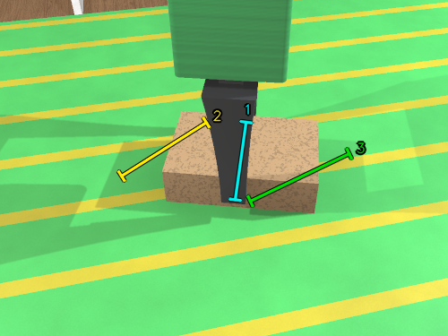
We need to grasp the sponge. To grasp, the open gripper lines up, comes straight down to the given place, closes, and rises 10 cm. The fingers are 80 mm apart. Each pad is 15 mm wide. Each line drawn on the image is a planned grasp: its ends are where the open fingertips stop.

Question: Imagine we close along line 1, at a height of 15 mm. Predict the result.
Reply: It's held firmly, and lifts cleanly.
